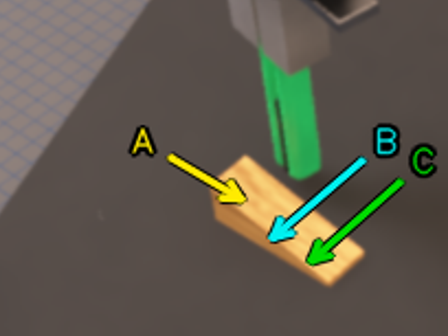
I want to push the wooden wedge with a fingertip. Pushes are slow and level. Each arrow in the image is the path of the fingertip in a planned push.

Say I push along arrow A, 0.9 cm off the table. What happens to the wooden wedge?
It slides along with almost no turn.
